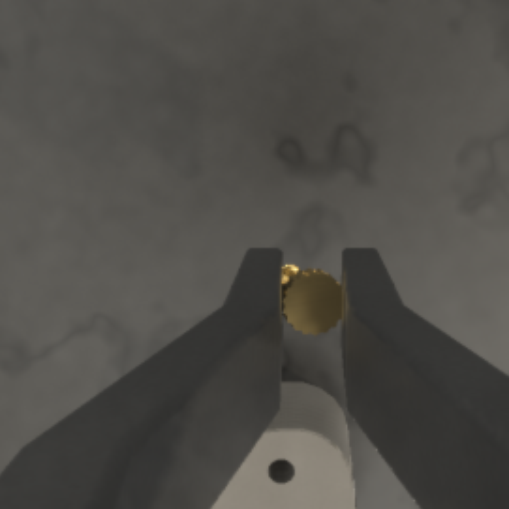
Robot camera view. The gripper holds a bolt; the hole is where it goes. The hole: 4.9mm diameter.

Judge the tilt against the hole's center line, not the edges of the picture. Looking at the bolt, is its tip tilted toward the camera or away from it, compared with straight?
away
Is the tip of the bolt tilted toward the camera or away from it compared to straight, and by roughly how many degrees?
Away from the camera, 7°
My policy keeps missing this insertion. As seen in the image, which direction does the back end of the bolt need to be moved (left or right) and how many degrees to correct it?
Left, 10 degrees
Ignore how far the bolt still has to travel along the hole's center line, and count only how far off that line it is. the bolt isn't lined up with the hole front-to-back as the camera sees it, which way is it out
forward, toward the camera
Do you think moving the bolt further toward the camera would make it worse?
Yes
